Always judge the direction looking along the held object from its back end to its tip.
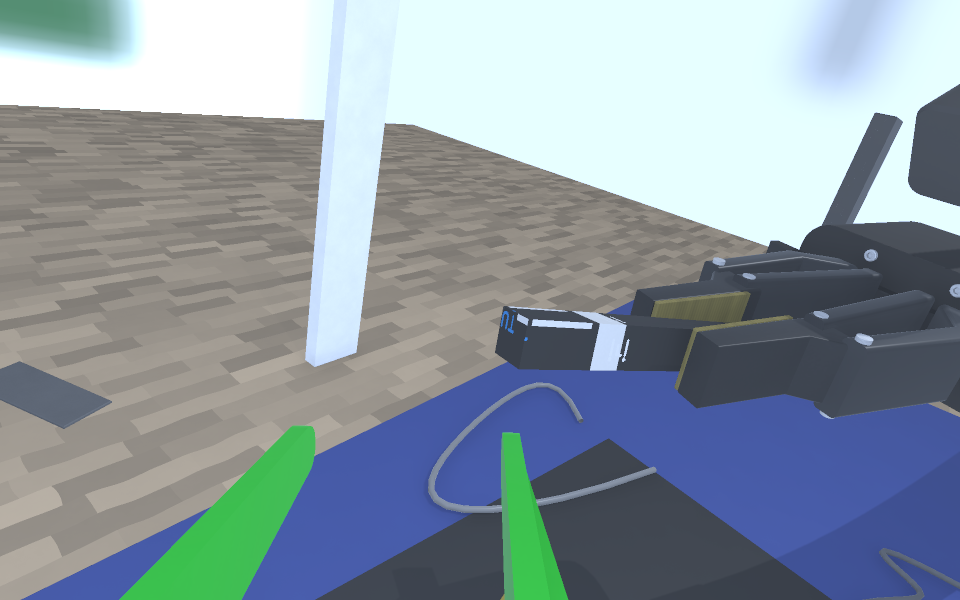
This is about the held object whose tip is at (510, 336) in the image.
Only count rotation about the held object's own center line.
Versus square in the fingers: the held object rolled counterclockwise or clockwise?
Clockwise
